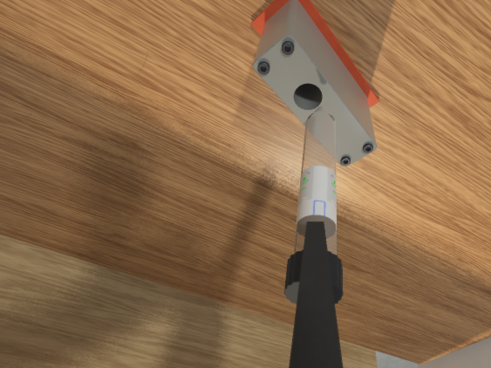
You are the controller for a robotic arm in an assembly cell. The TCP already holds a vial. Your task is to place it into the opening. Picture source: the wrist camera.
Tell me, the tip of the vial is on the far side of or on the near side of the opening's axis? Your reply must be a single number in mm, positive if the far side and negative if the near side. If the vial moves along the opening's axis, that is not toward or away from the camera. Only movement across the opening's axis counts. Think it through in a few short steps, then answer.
Tip at (321, 109), opening at (307, 97)
Gap along the axis ≈ 10.5 mm
Pushed straight in, it lands at (321, 100)
Its miss has a component of 3.1 px to the far side
Scale that way ≈ 1.59 px/mm
Offset = 3.1 / 1.59 = 1.9 mm
=> 1.9

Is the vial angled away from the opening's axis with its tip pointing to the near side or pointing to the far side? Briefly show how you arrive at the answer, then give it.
Tip at (321, 109)
50 mm back along its center line: (318, 169)
If it were straight, that would be at (322, 166)
The difference has a component of 3.0 px to the far side
At about 1.67 px/mm, that's 3.0 / 1.67 = 1.8 mm
Its rear end leans asin(1.8 / 50) = 2° that way, so its tip points to the near side
=> Near side

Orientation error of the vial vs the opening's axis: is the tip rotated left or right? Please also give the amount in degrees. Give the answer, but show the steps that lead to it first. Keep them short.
Tip at (321, 109)
50 mm back along its center line: (318, 169)
If it were straight, that would be at (322, 166)
The difference has a component of 3.3 px left
At about 2.15 px/mm, that's 3.3 / 2.15 = 1.5 mm
Its rear end leans asin(1.5 / 50) = 2° that way, so its tip points right
=> Right, 2°

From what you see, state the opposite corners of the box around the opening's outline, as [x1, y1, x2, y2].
[293, 83, 322, 110]

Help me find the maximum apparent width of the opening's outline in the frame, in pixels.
29 px

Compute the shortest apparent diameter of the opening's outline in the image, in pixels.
26 px

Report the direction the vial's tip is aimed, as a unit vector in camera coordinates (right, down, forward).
[0.06, -0.75, 0.66]
